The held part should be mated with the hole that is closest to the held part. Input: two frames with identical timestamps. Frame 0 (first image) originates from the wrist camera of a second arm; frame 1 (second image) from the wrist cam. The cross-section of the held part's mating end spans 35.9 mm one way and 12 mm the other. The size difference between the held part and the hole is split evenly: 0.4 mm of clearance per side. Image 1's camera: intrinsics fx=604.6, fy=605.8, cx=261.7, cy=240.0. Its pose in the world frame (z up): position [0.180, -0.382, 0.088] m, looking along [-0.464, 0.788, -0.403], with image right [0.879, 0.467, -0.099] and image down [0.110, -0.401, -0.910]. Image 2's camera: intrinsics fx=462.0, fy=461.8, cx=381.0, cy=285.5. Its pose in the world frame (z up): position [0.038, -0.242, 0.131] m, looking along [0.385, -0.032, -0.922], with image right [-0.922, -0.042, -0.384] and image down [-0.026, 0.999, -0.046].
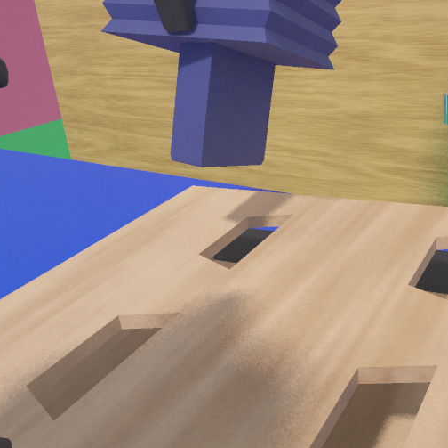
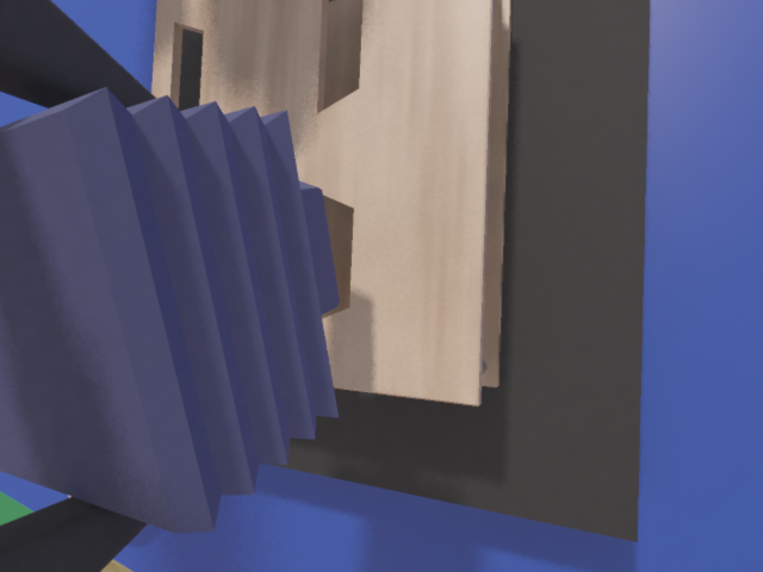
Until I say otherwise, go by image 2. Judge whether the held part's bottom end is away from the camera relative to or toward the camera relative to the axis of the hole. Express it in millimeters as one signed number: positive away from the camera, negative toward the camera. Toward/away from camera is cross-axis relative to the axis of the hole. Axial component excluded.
-6
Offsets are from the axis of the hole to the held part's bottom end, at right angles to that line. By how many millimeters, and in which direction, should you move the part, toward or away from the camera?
6 mm away from the camera
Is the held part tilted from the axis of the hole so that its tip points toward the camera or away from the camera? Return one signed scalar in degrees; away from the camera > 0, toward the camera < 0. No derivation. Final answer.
-2
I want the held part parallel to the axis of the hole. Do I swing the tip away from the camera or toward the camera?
Away
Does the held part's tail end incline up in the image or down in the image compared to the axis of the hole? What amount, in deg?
Down, 18°
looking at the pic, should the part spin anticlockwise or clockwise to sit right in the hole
clockwise
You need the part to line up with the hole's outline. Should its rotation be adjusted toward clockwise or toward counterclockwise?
It should be adjusted toward clockwise.
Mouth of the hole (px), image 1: [244, 236]
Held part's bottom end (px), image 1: [215, 163]
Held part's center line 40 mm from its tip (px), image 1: [231, 5]
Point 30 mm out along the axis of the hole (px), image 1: [231, 129]
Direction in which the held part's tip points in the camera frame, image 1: [-0.12, 0.97, 0.19]
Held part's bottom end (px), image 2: [310, 248]
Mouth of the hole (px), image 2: [330, 257]
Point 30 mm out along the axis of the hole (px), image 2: [260, 242]
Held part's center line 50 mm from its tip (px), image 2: [83, 316]
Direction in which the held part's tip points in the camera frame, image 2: [0.46, -0.25, 0.85]
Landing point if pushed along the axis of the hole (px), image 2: [351, 258]
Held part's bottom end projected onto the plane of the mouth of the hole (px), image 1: [225, 234]
